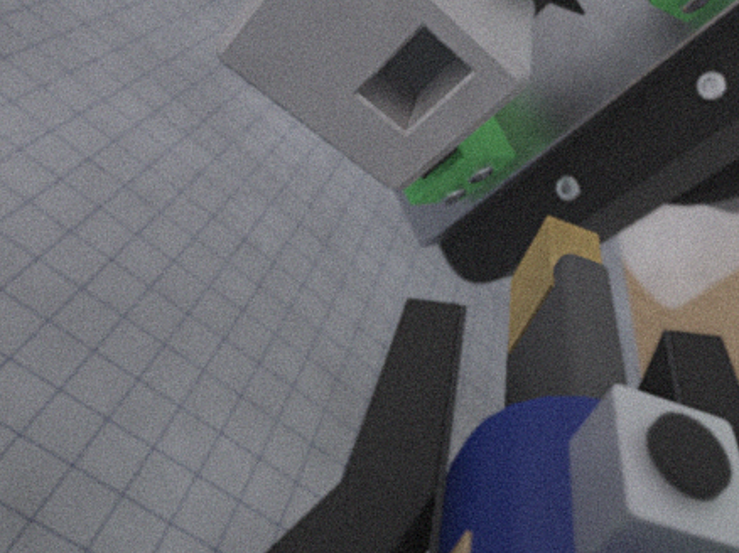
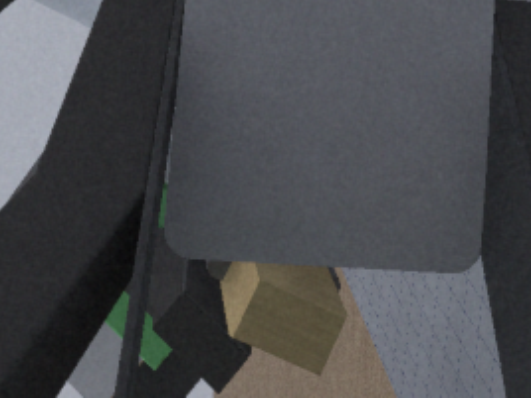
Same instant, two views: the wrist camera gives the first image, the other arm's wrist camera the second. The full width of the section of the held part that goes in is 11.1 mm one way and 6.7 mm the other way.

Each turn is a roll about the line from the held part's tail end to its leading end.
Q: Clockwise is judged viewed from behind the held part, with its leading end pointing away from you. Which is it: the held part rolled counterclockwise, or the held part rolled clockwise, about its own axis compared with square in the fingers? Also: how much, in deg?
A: 15.9 degrees clockwise
